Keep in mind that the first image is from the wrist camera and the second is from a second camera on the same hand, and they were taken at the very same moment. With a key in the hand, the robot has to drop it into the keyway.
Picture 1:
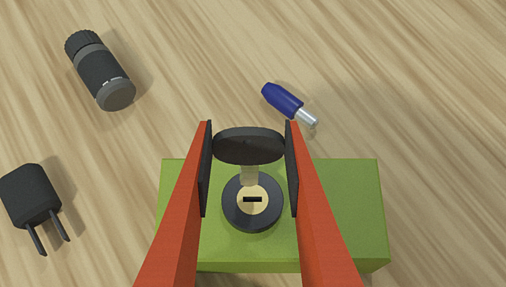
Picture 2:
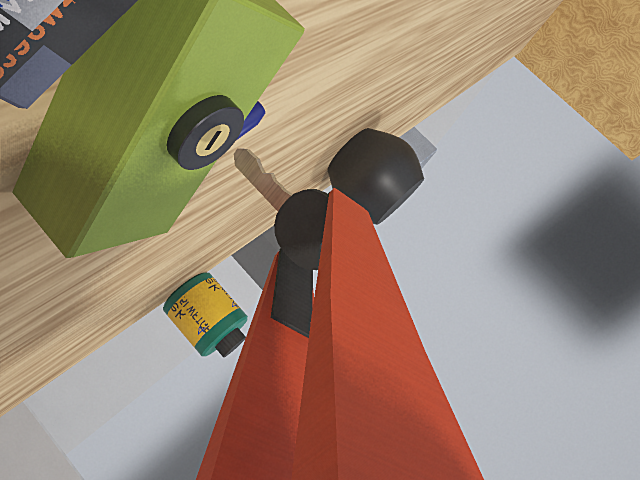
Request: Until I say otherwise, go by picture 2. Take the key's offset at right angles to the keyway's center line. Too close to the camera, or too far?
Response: Too far.
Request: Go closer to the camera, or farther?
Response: Closer.
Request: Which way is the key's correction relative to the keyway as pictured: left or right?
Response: Left
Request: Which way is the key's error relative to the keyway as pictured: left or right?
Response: Right
